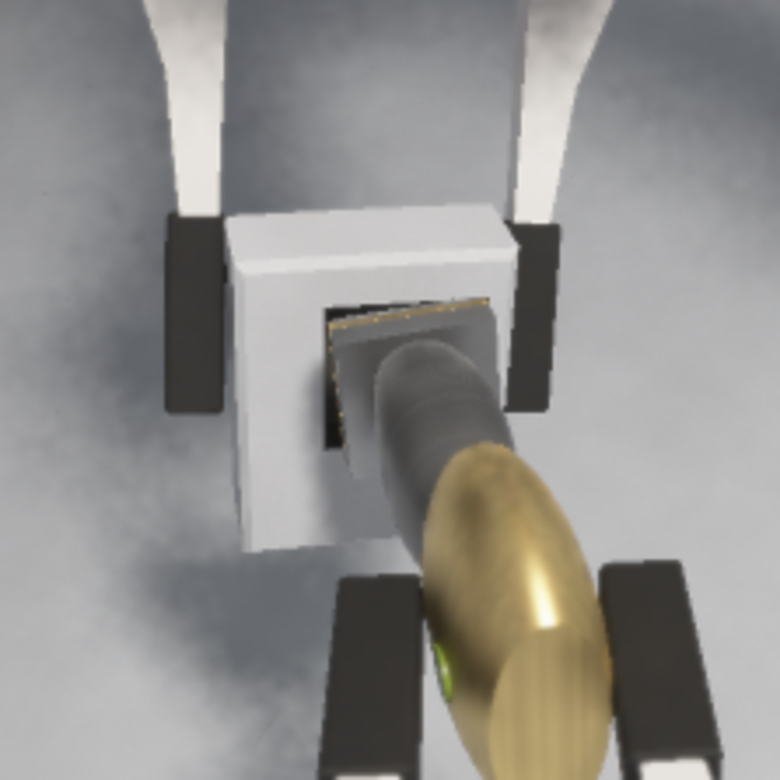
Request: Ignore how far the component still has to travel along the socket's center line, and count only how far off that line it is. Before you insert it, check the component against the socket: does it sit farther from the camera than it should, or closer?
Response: Closer
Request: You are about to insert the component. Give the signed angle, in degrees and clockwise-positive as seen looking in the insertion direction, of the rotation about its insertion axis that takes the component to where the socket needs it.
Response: +6.7°
